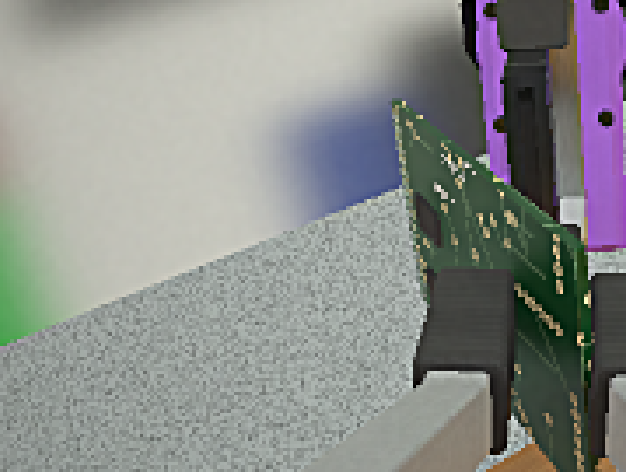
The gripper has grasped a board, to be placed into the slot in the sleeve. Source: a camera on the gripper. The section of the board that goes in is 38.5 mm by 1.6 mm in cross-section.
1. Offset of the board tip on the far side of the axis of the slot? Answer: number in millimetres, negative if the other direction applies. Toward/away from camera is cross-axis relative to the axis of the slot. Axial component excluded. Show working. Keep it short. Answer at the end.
Tip at (409,202), slot at (532,196)
Gap along the axis ≈ 1.1 mm
Pushed straight in, it lands at (410,199)
Its miss has a component of 33.1 px away from the camera
Scale that way ≈ 5.12 px/mm
Offset = 33.1 / 5.12 = 6.5 mm
=> 6.5

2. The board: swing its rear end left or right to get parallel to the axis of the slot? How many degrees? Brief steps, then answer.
Tip at (409,202)
50 mm back along its center line: (530,331)
If it were straight, that would be at (346,356)
The difference has a component of 172.7 px right
At about 7.8 px/mm, that's 172.7 / 7.8 = 22.1 mm
Its rear end leans asin(22.1 / 50) = 26° that way, so its tip points left
=> left, 26 degrees

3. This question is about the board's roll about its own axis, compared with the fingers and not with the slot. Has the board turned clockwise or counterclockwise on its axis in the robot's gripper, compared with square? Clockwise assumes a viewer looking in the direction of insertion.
counterclockwise

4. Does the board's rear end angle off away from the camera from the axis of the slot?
no
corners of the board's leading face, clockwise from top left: (390,100), (399,98), (428,293), (420,295)
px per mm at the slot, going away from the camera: 5.2
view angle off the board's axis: 27 degrees
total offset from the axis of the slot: 22.0 mm
